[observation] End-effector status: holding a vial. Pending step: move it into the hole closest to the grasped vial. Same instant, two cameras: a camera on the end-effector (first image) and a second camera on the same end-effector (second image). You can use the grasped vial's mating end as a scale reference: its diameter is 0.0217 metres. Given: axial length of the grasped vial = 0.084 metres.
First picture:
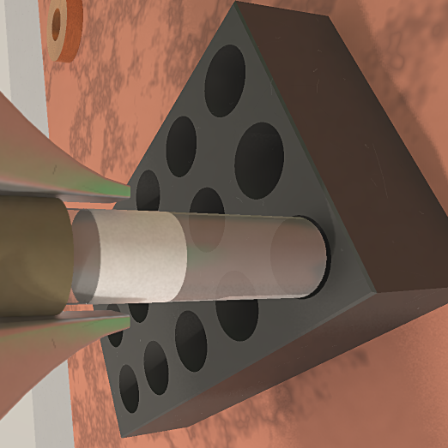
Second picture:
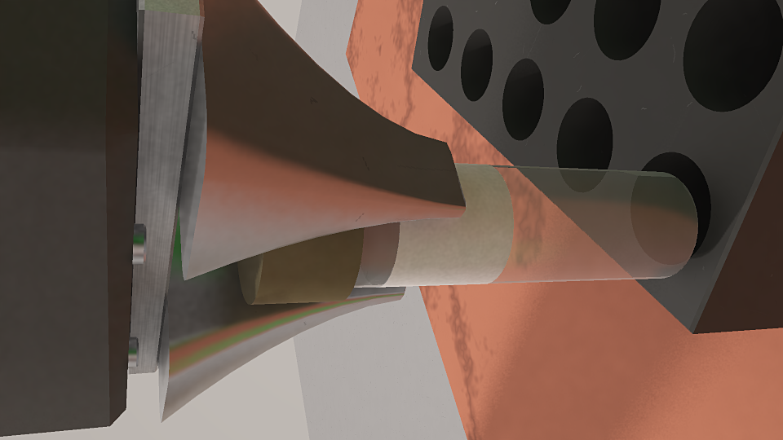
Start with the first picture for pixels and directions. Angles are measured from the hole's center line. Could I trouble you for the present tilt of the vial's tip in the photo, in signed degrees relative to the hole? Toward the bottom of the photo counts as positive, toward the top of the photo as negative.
+2.1°

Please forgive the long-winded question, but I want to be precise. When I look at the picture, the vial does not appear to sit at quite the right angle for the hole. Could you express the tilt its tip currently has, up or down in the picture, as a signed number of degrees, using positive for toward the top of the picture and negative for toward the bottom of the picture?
-2.1°

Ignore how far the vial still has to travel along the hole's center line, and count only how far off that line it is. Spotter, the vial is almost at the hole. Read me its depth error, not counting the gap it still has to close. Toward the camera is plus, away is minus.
+4 mm

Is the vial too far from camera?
No

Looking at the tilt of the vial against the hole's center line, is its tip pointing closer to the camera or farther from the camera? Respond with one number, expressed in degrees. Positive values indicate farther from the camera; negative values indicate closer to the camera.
0.8

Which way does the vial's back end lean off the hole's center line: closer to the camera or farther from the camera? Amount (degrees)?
closer, 0.8°

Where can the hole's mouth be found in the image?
(298, 257)

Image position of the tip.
(297, 257)

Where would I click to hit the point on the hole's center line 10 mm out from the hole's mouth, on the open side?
(269, 258)

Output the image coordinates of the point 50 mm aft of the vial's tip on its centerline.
(130, 256)

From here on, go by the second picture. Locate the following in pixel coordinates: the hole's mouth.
(667, 208)

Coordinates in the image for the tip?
(660, 225)

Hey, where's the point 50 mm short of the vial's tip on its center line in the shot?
(438, 223)

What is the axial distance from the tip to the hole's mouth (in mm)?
4 mm

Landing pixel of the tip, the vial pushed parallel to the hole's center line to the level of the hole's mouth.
(675, 225)

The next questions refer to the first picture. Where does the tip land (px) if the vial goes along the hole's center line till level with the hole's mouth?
(309, 256)
